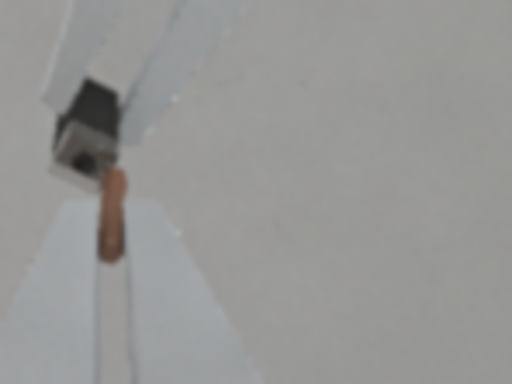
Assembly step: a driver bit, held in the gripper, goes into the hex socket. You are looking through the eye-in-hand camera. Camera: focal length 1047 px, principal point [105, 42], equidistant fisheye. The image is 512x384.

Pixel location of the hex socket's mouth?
[84, 165]
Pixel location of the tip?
[115, 177]
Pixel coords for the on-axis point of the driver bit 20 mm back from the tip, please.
[112, 223]
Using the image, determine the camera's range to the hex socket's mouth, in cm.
19.7 cm
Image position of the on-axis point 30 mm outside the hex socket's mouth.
[79, 238]
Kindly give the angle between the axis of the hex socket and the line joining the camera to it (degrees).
24
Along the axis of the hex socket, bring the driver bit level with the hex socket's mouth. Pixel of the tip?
[115, 176]
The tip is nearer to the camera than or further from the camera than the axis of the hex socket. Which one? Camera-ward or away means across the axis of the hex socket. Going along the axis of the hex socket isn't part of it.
Further
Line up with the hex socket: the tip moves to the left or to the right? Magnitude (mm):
6.0 mm left
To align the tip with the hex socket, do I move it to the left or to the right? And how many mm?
6.0 mm left
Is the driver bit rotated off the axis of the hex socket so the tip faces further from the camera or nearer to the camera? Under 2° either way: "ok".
ok
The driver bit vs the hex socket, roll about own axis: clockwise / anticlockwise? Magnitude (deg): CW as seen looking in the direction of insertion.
Unclear from this view: probably between 12° clockwise and 23° anticlockwise. I'd look again from closer, or from another side.
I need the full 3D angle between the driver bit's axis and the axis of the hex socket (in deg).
2
